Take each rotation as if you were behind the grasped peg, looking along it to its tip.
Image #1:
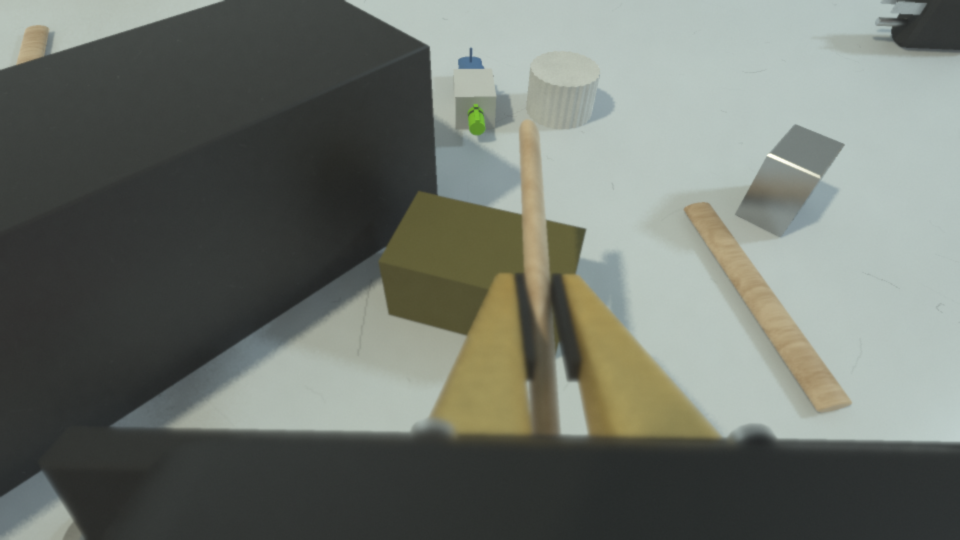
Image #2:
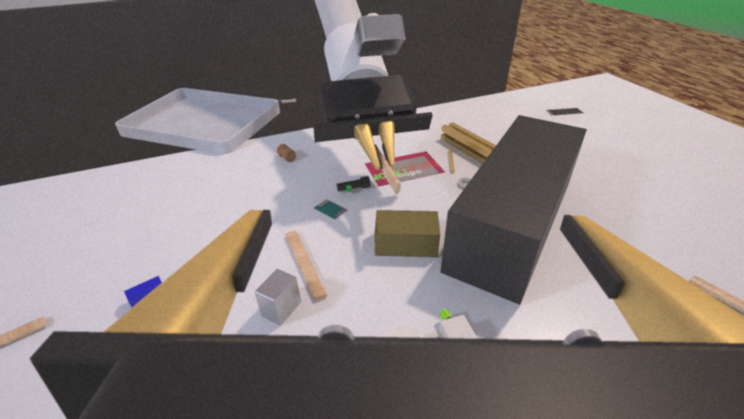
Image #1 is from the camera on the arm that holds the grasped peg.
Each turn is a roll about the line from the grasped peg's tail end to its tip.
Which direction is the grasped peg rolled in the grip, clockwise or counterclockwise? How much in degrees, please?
12 deg counterclockwise
